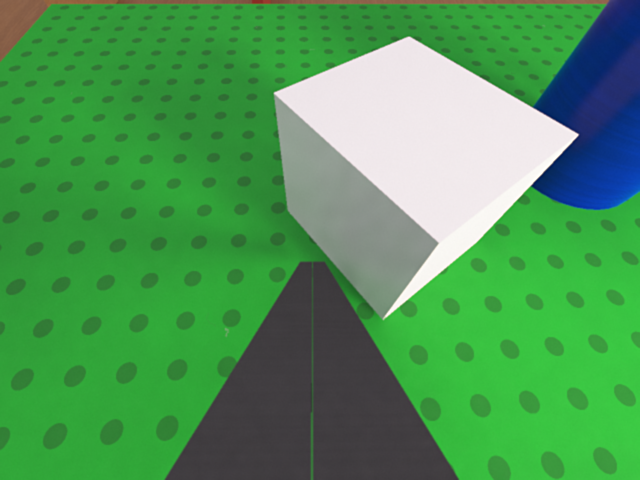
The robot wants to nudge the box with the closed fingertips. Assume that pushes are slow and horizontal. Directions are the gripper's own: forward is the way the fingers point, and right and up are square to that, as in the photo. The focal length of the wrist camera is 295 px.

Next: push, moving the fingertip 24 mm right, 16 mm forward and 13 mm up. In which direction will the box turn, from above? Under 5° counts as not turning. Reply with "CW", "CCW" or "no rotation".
no rotation

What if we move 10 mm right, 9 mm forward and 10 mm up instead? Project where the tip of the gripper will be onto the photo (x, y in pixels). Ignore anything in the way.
[331, 241]

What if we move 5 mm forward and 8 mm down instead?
[312, 275]

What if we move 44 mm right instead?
[399, 266]

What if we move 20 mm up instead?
[312, 228]

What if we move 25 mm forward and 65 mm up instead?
[311, 127]
